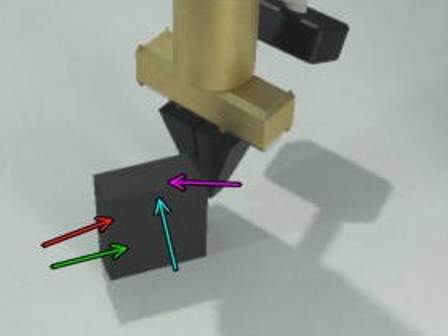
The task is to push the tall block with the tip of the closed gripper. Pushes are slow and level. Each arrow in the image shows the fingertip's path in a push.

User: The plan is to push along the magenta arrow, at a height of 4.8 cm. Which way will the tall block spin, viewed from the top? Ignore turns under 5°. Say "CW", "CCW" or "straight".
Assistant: CCW
